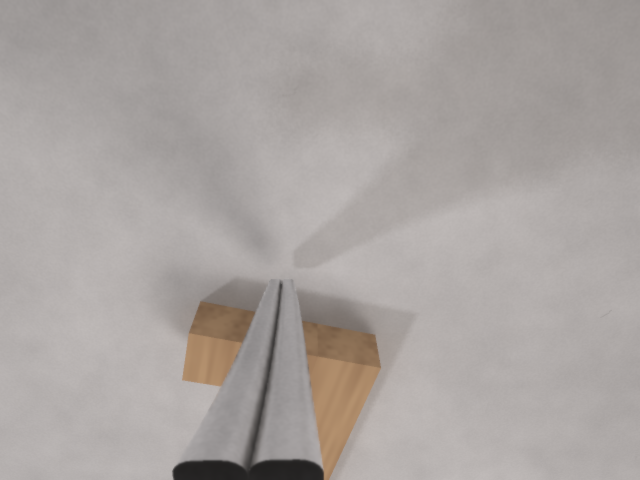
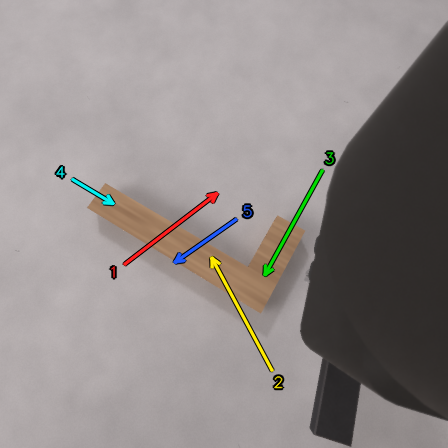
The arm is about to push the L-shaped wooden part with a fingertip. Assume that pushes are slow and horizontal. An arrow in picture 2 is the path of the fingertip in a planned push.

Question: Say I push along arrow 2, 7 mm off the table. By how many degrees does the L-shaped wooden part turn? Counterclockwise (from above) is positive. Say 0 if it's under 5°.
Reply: 14
